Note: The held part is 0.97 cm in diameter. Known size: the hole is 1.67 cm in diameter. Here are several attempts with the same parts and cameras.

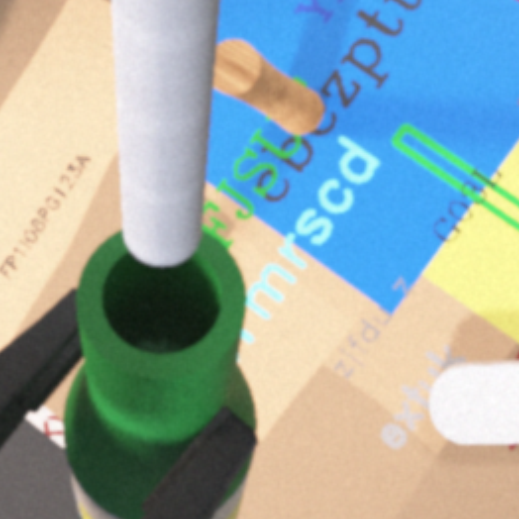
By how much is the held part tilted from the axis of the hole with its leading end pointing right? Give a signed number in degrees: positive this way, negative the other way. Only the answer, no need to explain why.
0
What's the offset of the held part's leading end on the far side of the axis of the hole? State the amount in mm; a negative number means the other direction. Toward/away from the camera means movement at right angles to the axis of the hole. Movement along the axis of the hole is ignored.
0.0
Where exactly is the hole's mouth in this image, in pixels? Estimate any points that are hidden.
(161, 297)
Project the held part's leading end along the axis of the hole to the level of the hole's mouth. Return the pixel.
(161, 297)

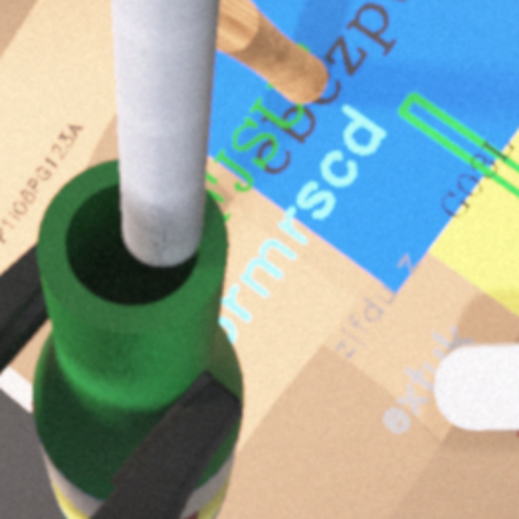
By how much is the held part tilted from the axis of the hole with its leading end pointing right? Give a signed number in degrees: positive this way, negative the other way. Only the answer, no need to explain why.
0
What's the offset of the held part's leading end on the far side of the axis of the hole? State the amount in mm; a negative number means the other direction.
1.6
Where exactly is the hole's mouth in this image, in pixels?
(132, 242)
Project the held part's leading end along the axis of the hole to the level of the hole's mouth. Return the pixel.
(162, 230)

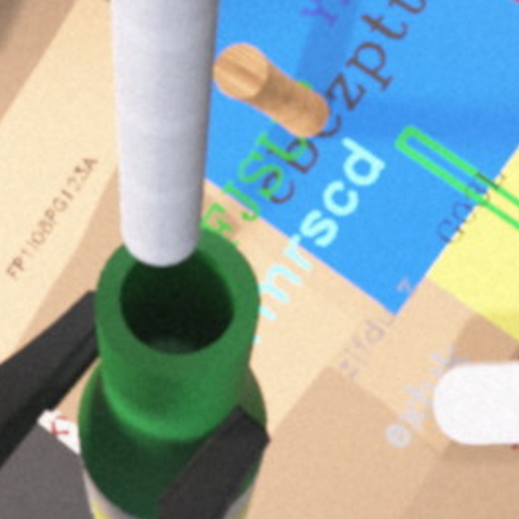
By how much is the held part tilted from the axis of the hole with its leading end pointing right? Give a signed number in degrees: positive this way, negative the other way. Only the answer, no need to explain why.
0
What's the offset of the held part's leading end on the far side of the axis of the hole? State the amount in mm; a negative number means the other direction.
-1.4
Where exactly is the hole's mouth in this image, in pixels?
(177, 299)
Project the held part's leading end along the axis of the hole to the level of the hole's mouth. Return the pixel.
(160, 308)
